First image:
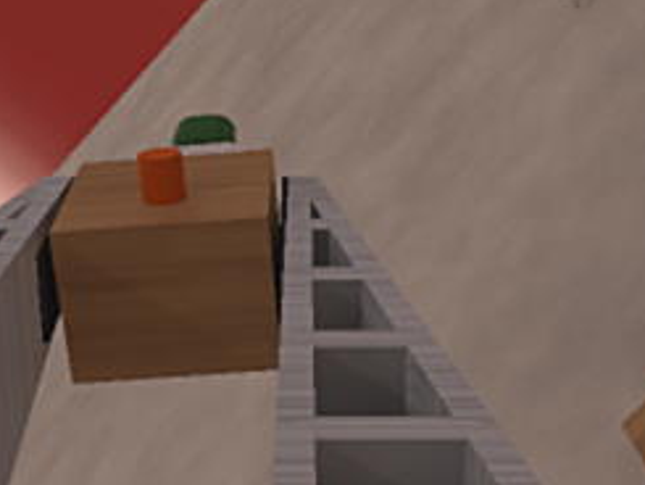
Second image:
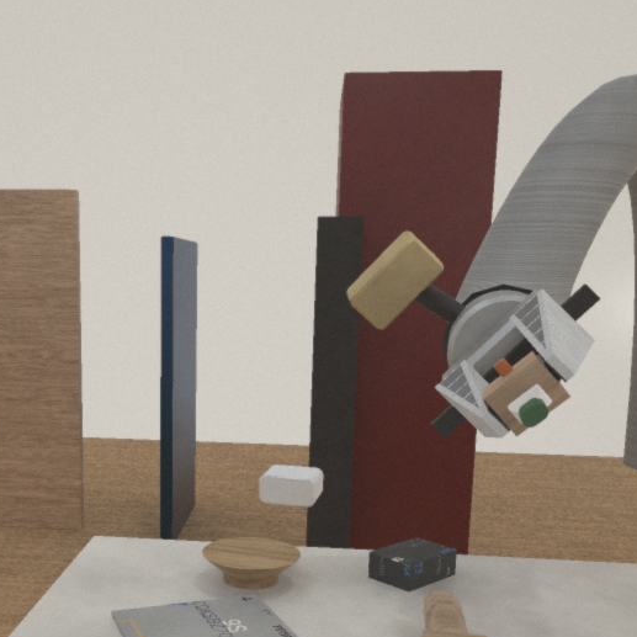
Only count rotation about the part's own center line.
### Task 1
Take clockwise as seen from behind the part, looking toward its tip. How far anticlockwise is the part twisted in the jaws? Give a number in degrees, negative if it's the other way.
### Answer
5
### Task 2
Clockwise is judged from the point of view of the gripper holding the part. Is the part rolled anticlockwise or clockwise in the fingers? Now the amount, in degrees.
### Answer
5 deg anticlockwise
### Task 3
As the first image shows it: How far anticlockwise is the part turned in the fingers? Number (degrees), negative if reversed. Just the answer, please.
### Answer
5
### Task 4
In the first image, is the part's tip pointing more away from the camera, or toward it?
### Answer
away
